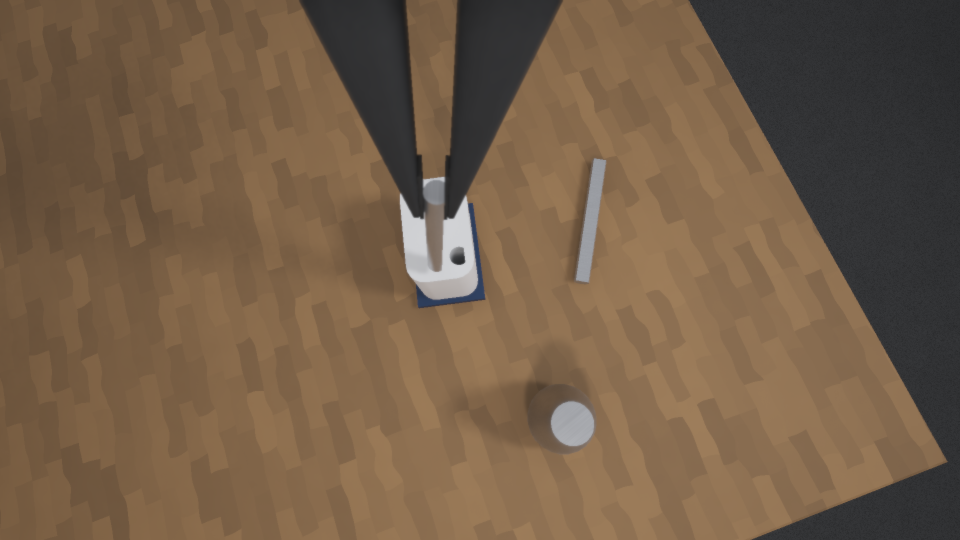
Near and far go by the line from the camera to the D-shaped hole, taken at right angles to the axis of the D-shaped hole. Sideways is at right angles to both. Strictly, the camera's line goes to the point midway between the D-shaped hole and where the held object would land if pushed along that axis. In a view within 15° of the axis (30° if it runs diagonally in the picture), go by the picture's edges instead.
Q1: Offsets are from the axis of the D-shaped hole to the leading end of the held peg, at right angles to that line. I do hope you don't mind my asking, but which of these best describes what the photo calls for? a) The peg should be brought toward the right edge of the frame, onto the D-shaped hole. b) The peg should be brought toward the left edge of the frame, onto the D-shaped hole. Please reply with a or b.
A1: a
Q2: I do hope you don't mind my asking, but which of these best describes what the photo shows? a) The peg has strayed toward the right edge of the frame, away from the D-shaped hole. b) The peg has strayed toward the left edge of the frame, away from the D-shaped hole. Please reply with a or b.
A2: b
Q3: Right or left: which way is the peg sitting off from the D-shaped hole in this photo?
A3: left
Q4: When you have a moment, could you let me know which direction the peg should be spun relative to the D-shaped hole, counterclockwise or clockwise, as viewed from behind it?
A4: Counterclockwise
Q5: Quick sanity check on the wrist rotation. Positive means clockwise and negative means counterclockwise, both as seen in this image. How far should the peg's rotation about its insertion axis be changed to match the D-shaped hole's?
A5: -7°
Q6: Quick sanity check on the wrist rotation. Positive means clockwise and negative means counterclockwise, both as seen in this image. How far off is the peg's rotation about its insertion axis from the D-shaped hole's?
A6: 7°
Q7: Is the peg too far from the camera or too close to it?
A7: Too close to the camera, by 2.0 mm.
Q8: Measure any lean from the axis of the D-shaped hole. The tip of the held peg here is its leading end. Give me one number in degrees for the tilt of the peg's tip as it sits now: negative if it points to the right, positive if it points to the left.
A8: +7°
